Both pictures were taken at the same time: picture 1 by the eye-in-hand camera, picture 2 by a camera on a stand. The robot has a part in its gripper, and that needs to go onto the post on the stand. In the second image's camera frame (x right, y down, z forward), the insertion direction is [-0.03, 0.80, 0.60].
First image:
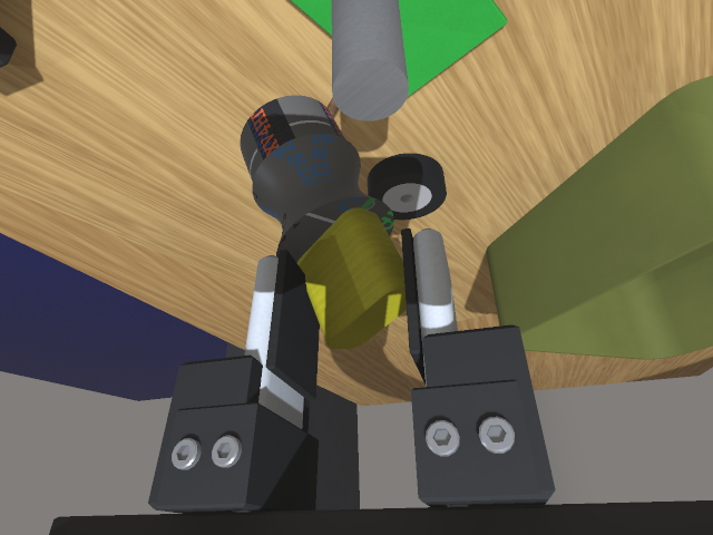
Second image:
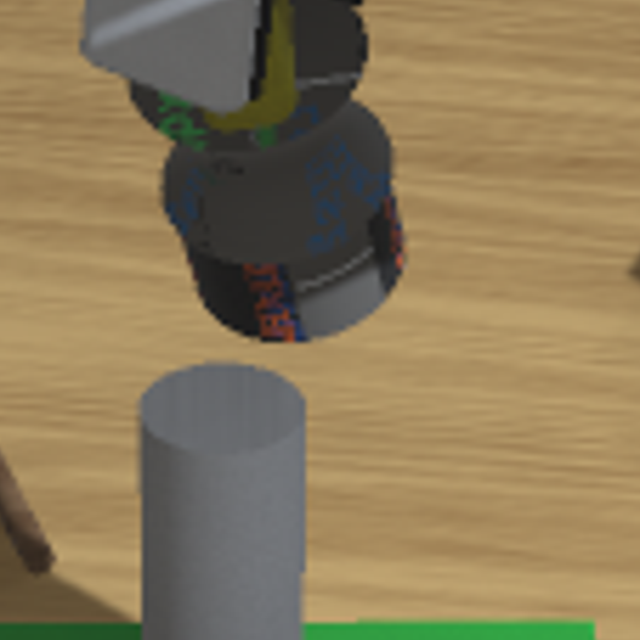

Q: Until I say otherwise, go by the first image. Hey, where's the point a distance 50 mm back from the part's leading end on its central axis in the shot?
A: [346, 263]
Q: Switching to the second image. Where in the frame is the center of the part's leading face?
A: [299, 261]
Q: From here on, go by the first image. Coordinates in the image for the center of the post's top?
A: [370, 92]
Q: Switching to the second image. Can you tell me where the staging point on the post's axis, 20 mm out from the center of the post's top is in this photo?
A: [222, 285]
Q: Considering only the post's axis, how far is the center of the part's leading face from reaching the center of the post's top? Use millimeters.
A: 8.4 mm
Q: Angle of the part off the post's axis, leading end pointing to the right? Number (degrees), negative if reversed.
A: 10
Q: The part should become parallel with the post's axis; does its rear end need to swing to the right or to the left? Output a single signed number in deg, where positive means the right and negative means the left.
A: 10
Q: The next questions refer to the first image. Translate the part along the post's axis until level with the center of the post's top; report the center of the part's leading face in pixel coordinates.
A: [289, 118]
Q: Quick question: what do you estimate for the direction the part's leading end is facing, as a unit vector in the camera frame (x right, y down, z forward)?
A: [-0.37, -0.78, 0.50]
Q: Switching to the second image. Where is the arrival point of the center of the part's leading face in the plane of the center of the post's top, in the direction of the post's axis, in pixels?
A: [299, 311]
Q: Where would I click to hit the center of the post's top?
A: [222, 407]
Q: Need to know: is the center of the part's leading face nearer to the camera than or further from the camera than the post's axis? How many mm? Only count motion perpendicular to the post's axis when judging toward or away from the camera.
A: Further, 25.1 mm
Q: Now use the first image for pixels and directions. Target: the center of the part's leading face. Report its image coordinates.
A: [288, 138]
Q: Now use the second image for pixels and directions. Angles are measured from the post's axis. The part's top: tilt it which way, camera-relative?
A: Away from the camera.
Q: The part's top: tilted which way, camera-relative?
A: Toward the camera.
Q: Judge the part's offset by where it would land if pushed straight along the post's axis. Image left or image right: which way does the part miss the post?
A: Image right
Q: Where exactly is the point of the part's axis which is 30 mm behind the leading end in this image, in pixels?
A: [263, 122]
